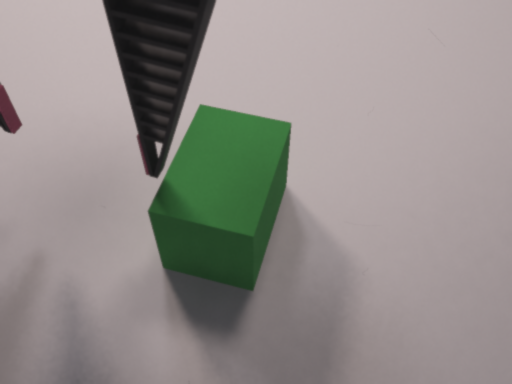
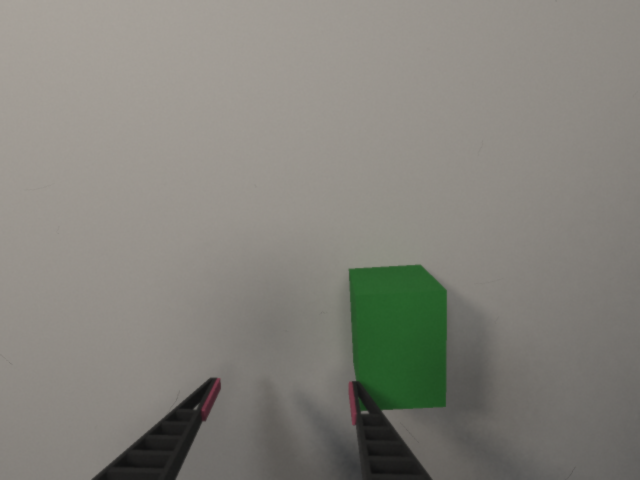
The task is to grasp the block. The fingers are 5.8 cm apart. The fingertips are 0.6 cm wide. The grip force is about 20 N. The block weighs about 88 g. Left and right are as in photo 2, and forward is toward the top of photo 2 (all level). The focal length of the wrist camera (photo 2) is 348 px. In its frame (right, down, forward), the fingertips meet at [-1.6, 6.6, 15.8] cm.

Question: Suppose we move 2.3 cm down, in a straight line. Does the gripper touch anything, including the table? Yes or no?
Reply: Yes

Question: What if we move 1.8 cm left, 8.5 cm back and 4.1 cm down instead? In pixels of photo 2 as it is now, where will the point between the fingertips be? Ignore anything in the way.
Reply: [266, 466]

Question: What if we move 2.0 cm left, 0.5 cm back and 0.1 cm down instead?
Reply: [241, 392]

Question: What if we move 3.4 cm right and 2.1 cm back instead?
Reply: [358, 425]

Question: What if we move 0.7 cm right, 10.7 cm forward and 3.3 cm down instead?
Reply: [302, 145]

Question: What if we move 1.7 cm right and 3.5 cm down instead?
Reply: [323, 346]

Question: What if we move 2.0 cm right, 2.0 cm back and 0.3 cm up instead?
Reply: [329, 428]

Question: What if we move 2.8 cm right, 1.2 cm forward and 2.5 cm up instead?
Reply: [350, 395]
